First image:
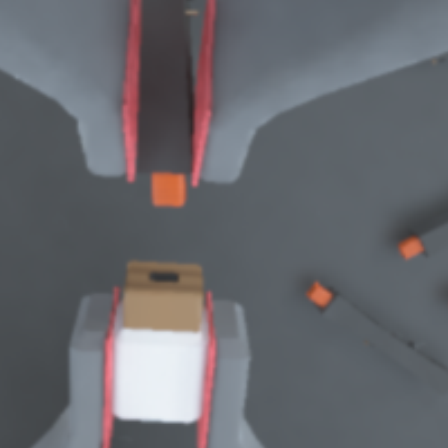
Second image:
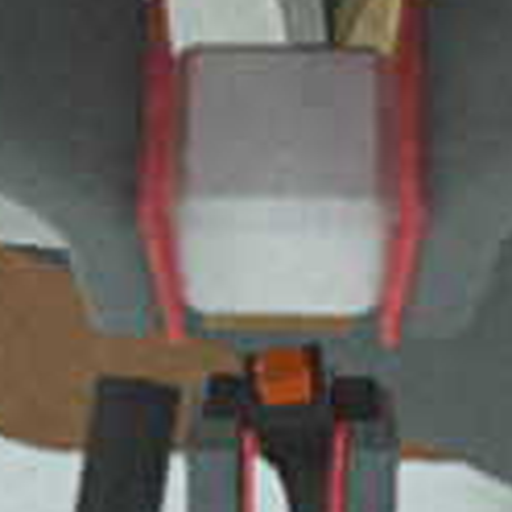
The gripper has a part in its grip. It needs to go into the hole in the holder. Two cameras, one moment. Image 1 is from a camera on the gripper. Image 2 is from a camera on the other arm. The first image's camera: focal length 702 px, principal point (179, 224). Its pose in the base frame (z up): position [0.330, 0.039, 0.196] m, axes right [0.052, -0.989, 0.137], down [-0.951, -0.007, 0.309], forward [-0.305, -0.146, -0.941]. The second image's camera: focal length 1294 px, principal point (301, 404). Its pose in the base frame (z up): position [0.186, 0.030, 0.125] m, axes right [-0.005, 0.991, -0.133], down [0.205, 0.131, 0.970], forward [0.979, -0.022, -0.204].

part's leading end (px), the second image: (281, 365)
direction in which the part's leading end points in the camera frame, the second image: [-0.07, -0.32, -0.95]
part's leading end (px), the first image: (169, 201)
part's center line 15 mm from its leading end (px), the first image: (166, 101)
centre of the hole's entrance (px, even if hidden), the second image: (281, 270)

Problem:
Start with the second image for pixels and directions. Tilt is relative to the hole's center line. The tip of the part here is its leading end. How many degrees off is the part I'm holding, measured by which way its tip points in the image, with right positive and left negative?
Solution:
-5°

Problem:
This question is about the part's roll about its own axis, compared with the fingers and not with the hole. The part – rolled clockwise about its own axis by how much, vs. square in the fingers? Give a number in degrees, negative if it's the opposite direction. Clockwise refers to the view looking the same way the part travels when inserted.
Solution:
8
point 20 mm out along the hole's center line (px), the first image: (172, 157)
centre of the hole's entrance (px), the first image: (164, 277)

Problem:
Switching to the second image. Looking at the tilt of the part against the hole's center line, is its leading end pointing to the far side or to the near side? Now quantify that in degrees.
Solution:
1 degree to the far side
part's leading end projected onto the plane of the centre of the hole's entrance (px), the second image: (281, 309)
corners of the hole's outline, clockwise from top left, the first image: (149, 271), (179, 272), (179, 283), (148, 281)

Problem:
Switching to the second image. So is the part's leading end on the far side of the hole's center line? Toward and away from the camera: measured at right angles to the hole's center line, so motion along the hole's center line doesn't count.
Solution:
no

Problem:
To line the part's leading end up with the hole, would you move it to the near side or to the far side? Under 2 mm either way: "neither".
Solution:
far side

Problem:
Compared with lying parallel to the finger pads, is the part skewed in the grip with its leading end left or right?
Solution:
left

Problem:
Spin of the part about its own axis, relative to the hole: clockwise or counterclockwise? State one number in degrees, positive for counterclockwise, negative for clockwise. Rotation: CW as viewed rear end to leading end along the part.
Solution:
-8

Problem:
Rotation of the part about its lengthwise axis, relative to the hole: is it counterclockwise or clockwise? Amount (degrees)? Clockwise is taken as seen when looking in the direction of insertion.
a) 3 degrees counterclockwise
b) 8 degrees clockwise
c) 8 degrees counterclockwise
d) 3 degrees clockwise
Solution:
b
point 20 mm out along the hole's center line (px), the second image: (281, 351)
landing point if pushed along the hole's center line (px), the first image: (164, 287)
